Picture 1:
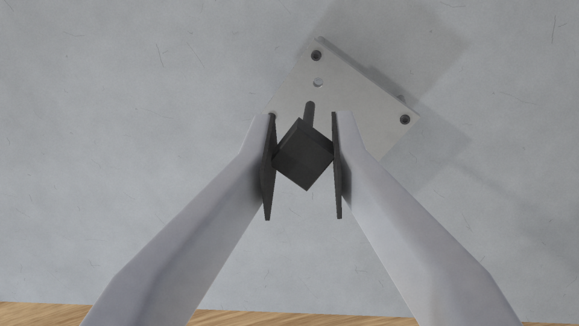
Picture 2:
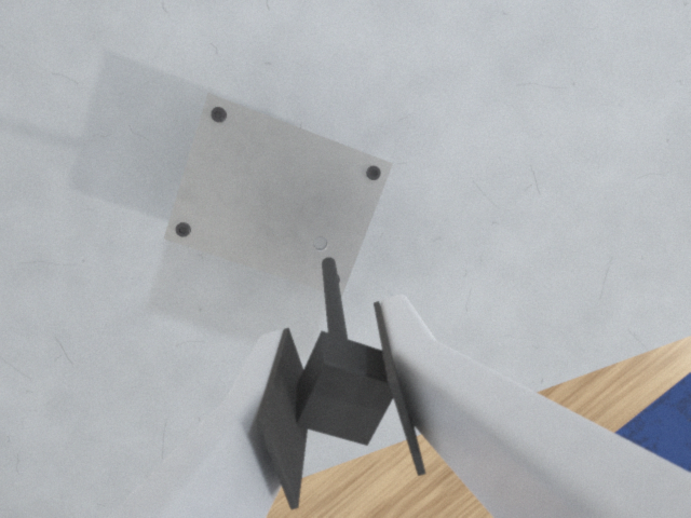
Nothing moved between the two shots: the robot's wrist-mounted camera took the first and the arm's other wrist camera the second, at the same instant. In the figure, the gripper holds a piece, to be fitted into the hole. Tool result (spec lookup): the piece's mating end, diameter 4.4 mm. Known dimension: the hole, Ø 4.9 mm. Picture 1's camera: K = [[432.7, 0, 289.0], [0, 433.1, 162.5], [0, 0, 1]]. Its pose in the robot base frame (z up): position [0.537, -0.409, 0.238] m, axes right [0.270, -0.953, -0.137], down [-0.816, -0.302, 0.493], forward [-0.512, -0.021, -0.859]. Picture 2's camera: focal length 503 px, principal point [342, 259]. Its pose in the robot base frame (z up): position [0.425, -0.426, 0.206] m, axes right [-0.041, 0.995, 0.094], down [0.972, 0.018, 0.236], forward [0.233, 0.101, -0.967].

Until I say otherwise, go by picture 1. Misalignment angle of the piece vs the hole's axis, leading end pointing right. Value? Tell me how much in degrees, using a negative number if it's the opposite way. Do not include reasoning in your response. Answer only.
-1

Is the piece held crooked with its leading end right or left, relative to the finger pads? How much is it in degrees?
Right, 1°

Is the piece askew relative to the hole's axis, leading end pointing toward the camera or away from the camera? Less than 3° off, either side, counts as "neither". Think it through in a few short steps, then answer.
If it were straight, the piece would be seen about 23° from end-on
It's seen about 14° from end-on
Its rear end leans 23 - 14 = 9° toward the camera, so its leading end points away from the camera
Final answer: Away
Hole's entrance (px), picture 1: [317, 82]
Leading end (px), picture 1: [310, 105]
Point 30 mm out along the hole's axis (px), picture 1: [312, 105]
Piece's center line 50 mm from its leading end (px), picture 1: [304, 142]
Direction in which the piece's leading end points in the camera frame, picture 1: [0.08, -0.37, 0.93]
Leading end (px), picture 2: [328, 263]
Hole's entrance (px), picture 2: [320, 244]
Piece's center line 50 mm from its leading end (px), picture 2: [340, 354]
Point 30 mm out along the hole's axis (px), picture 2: [325, 264]
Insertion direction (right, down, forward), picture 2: [-0.09, -0.24, 0.97]
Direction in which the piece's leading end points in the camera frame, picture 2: [-0.07, -0.38, 0.92]
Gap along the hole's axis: 30.4 mm
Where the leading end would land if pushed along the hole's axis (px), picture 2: [322, 243]
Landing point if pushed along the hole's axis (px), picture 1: [316, 82]

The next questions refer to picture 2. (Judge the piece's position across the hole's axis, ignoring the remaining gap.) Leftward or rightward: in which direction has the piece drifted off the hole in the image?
Rightward

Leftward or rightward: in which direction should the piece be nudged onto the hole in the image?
Leftward
